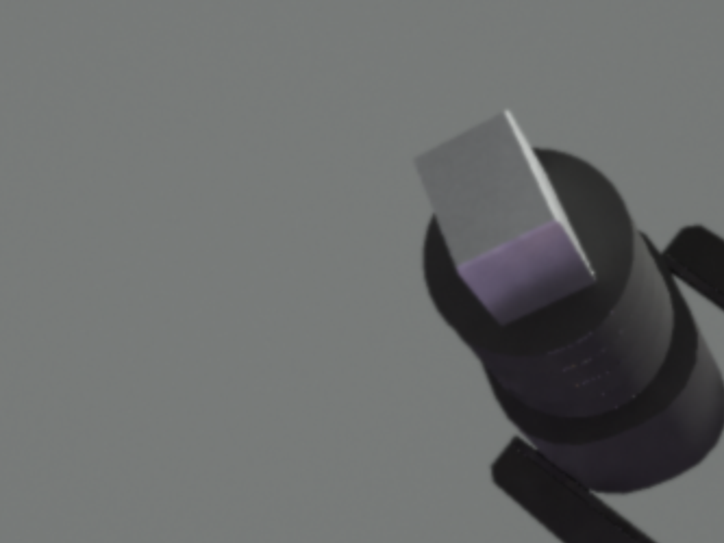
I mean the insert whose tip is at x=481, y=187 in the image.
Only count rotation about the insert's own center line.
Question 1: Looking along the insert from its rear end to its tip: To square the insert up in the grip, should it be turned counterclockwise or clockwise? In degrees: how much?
clockwise, 27°
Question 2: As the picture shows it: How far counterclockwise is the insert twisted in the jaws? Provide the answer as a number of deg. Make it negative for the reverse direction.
-27
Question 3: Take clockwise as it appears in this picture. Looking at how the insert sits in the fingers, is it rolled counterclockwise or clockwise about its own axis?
clockwise
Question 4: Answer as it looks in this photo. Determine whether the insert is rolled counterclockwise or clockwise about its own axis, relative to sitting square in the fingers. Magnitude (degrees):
clockwise, 27°
